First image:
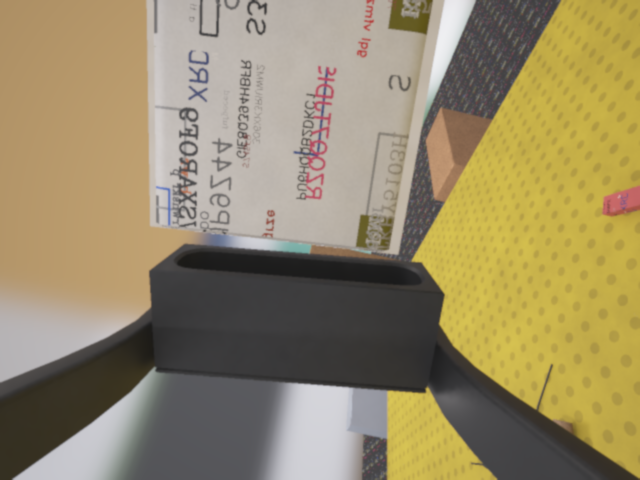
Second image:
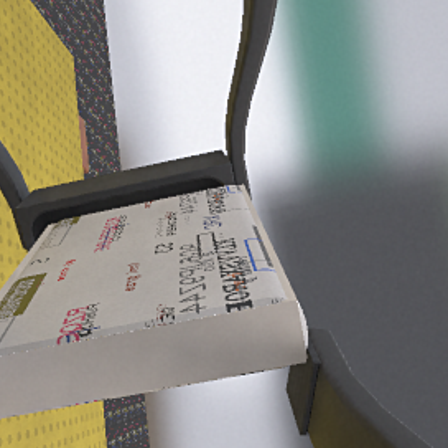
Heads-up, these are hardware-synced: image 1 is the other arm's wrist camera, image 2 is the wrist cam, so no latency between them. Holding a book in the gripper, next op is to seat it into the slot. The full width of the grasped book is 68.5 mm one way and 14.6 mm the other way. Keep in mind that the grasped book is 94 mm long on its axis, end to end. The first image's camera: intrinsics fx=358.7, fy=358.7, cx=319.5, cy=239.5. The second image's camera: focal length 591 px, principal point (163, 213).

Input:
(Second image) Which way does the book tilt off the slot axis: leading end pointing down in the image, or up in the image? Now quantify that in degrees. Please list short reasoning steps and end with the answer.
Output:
Leading end at (150, 222)
50 mm back along its center line: (141, 277)
If it were straight, that would be at (147, 273)
The difference has a component of 3.2 px down in the image
At about 3.66 px/mm, that's 3.2 / 3.66 = 0.9 mm
Its rear end leans asin(0.9 / 50) = 1° that way, so its leading end points up in the image
So: up, 1°

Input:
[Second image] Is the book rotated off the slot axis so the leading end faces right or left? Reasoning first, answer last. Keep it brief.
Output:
Leading end at (150, 222)
50 mm back along its center line: (141, 277)
If it were straight, that would be at (147, 273)
The difference has a component of 6.9 px left
At about 3.88 px/mm, that's 6.9 / 3.88 = 1.8 mm
Its rear end leans asin(1.8 / 50) = 2° that way, so its leading end points right
So: right

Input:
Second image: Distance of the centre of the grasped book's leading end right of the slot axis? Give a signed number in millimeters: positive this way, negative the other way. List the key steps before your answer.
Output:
Leading end at (150, 222), slot at (129, 218)
Gap along the axis ≈ 8.6 mm
Pushed straight in, it lands at (150, 215)
Its miss has a component of 21.5 px right
Scale that way ≈ 2.82 px/mm
Offset = 21.5 / 2.82 = 7.6 mm
So: 7.6

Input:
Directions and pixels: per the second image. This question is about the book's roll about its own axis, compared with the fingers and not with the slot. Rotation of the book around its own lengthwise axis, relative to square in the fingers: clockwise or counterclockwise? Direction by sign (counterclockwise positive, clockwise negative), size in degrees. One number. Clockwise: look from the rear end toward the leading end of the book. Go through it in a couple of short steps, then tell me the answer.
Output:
Across its leading end, its midline runs from (55, 241) to (248, 202)
Square in the fingers, that would run from (51, 212) to (249, 231)
So it's rolled about 18° counterclockwise
So: 18

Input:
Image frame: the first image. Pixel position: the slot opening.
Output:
(300, 265)

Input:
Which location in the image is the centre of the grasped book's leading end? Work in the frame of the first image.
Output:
(276, 234)

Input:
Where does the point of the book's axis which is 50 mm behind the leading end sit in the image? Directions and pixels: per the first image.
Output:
(292, 41)

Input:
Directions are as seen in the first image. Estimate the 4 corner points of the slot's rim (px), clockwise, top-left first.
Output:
(168, 265), (191, 247), (413, 264), (427, 286)

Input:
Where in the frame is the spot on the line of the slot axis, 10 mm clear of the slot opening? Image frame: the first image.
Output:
(302, 232)

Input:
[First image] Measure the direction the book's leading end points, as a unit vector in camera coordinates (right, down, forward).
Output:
[-0.11, 0.95, 0.27]

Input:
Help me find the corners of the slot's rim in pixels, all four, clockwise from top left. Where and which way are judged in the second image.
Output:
(27, 216), (222, 174), (231, 219), (39, 260)

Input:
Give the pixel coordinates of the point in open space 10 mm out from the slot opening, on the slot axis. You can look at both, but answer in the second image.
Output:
(128, 225)

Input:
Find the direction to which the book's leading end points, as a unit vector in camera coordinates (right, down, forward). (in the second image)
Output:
[0.03, -0.27, 0.96]

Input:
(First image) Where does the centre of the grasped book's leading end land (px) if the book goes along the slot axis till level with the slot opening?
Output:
(274, 262)

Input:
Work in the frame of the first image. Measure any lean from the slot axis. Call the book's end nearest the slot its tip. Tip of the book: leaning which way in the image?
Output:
Left

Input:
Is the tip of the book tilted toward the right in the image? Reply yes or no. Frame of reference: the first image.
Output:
no
